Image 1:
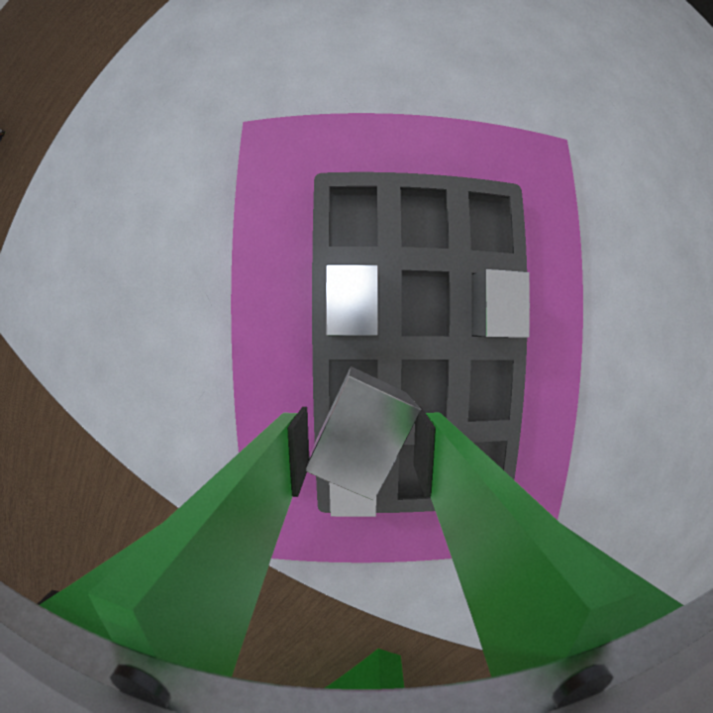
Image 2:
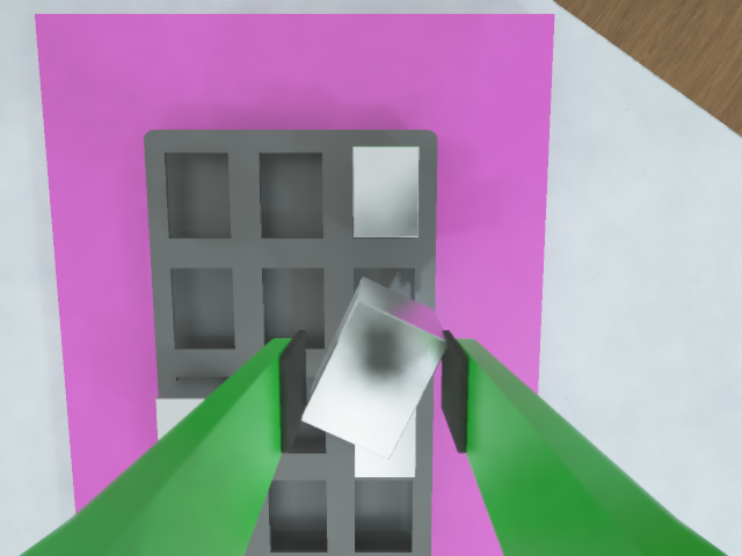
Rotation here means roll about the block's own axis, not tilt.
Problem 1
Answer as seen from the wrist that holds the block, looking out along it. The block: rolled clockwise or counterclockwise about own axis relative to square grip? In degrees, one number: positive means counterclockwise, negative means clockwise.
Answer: -25

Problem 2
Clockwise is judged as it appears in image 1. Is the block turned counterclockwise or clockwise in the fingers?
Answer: Clockwise

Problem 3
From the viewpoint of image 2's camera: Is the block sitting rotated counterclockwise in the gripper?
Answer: No

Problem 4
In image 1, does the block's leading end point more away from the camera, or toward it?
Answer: Away
